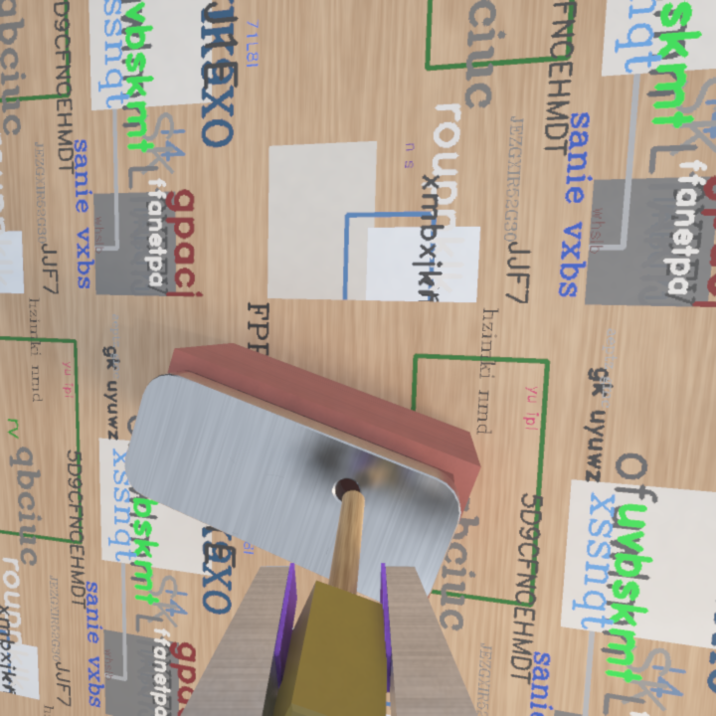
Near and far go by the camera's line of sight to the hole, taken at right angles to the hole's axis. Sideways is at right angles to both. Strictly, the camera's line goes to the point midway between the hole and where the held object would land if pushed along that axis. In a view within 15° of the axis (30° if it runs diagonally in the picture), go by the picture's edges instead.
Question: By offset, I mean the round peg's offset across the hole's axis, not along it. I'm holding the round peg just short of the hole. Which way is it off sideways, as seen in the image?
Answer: Right.

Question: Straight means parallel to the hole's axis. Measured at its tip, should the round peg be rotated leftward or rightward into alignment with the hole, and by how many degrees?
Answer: Rightward, 11°

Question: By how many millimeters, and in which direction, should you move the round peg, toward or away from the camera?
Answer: 2.2 mm away from the camera

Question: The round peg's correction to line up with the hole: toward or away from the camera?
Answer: Away

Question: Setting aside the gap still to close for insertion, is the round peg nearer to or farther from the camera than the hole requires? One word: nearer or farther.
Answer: nearer

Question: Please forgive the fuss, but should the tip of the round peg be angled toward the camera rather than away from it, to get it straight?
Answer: No

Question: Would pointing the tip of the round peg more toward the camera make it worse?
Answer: Yes

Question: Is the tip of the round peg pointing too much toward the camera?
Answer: Yes
